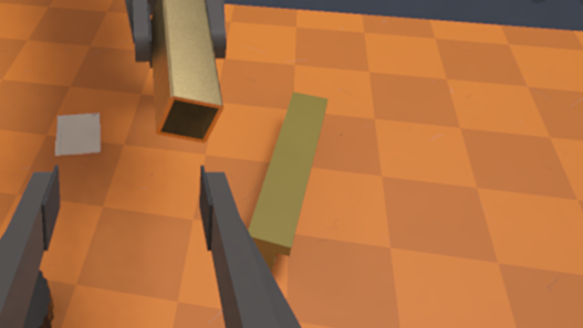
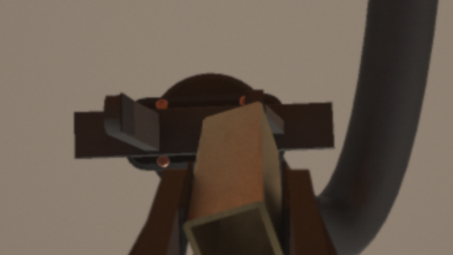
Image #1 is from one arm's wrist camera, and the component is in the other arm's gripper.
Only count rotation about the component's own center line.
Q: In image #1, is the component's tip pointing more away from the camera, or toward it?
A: Toward

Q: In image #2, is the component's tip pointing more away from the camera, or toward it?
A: Away

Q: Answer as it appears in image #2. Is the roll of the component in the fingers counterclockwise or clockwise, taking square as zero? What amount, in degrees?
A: Counterclockwise, 18°
